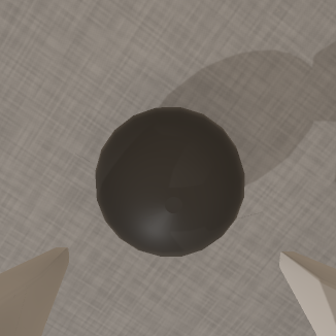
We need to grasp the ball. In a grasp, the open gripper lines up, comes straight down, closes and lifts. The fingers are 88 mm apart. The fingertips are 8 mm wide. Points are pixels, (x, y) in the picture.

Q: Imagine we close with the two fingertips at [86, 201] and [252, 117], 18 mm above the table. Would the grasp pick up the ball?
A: Yes.
